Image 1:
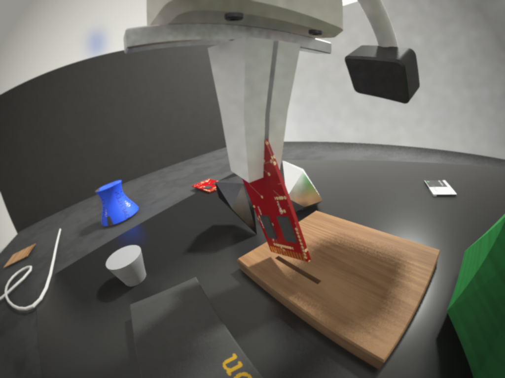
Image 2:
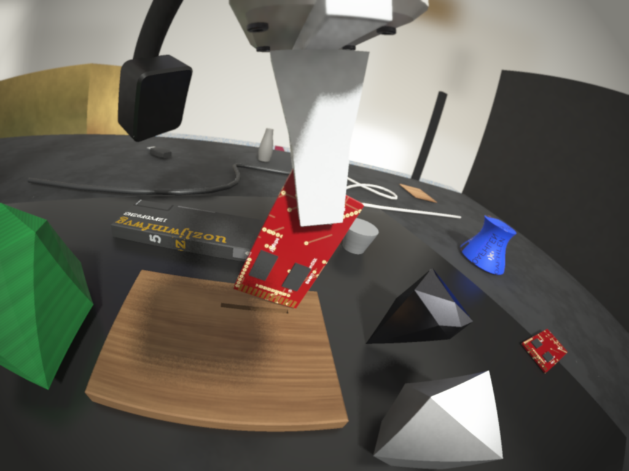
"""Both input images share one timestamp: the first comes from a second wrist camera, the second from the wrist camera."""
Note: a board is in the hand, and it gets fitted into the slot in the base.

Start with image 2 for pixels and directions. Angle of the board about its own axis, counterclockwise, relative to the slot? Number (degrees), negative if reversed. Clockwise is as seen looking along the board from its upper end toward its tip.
0.0
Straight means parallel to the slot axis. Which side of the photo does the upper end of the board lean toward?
The right.
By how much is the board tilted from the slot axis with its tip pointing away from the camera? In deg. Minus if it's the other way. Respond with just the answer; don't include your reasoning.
-2.9
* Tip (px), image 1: [289, 255]
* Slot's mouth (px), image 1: [296, 268]
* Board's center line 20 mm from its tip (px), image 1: [275, 218]
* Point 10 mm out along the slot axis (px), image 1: [294, 253]
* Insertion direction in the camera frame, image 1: [0.20, 0.92, 0.34]
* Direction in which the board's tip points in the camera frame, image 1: [0.36, 0.92, 0.12]
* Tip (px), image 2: [265, 298]
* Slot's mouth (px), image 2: [254, 308]
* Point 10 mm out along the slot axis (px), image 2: [256, 291]
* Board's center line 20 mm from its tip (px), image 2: [286, 262]
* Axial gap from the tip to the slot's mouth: 6 mm
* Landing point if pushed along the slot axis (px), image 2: [263, 309]
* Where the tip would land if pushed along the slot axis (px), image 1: [290, 265]
